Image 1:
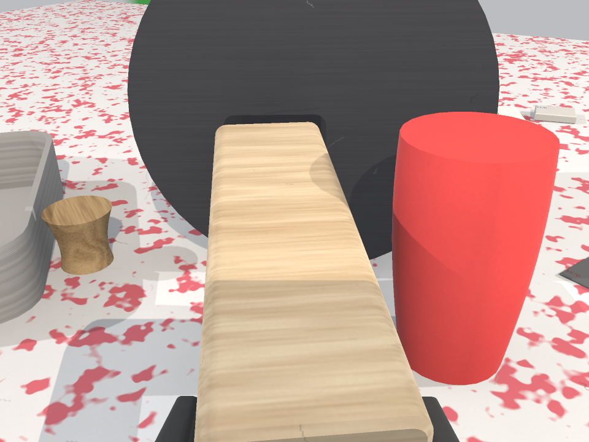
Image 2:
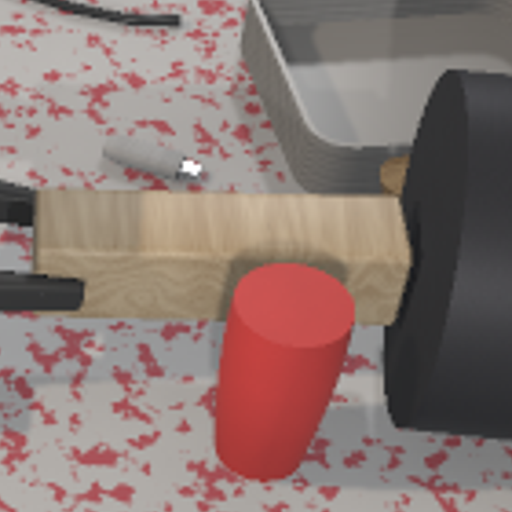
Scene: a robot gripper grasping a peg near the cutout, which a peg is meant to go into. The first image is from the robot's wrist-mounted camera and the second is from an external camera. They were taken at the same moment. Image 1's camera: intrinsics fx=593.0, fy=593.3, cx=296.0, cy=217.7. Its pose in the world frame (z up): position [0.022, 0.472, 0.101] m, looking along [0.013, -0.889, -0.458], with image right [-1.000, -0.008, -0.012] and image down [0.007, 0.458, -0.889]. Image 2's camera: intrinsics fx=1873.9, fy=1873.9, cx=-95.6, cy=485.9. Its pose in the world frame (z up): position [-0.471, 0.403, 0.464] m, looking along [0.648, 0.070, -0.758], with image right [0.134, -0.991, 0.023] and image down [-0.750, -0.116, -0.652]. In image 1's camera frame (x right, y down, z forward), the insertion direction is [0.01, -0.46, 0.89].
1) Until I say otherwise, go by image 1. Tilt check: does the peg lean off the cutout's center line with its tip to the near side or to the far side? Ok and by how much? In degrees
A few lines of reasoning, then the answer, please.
If it were straight, the peg would be seen about 23° from end-on
It's seen about 24° from end-on
Its tail end leans 24 - 23 = 1° to the far side, so its tip points to the near side
Answer: 1° to the near side
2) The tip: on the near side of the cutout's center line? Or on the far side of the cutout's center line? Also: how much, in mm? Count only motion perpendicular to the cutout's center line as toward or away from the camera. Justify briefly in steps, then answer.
Image 1: tip at (268, 170), cutout at (275, 163)
Image 2: tip at (396, 261), cutout at (408, 264)
Let g be the gap along the axis, d the offset away from image 1's camera, and s the offset to the right in image 1
s ≈ -2.2 mm
In image 1 it looks 2.6 mm out along the axis: 0.38 g + 0.93 d + 0.01 s = 2.6
In image 2 it looks 4.2 mm out along the axis: 0.98 g + 0.13 d - 0.11 s = 4.2
Solving: g = 3.9 mm, d = 1.2 mm
Answer: 1.2 mm to the far side
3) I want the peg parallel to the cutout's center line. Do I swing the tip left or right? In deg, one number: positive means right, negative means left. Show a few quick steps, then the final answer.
Tip at (268, 170)
50 mm back along its center line: (279, 246)
If it were straight, that would be at (258, 244)
The difference has a component of 20.3 px right
At about 3.84 px/mm, that's 20.3 / 3.84 = 5.3 mm
Its tail end leans asin(5.3 / 50) = 6° that way, so its tip points left
Answer: 6
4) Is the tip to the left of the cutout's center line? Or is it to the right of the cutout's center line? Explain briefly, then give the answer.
Tip at (268, 170), cutout at (275, 163)
Gap along the axis ≈ 3.8 mm
Pushed straight in, it lands at (269, 166)
Its miss has a component of 6.4 px left
Scale that way ≈ 2.94 px/mm
Offset = 6.4 / 2.94 = 2.2 mm
Answer: Left
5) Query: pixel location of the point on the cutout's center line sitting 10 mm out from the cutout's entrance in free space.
(274, 174)
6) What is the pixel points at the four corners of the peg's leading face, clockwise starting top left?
(218, 127), (315, 124), (314, 209), (224, 213)
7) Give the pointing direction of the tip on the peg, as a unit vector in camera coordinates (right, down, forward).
[-0.10, -0.47, 0.88]
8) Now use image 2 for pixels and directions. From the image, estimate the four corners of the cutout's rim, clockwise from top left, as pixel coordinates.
(417, 195), (422, 261), (399, 333), (396, 268)
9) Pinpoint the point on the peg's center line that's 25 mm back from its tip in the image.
(324, 259)
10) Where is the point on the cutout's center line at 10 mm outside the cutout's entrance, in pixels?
(379, 261)
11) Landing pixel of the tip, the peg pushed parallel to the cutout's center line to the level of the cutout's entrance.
(407, 262)
